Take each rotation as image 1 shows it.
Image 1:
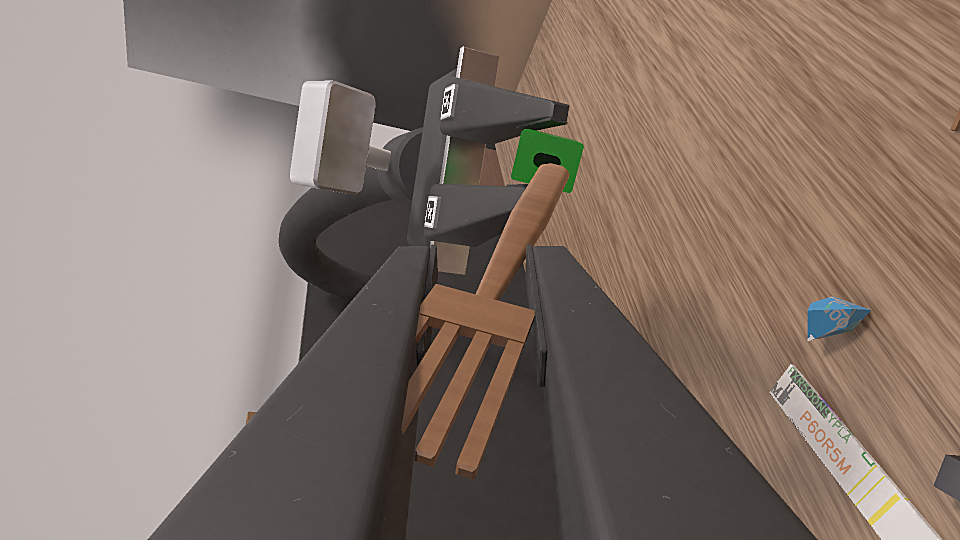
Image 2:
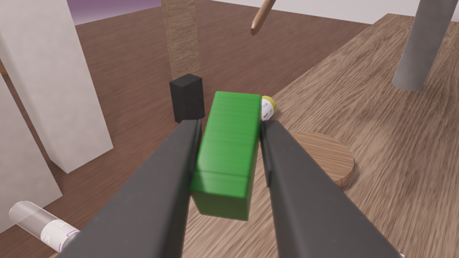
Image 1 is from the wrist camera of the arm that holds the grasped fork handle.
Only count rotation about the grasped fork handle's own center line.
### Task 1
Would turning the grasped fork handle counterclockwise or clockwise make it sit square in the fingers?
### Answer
counterclockwise
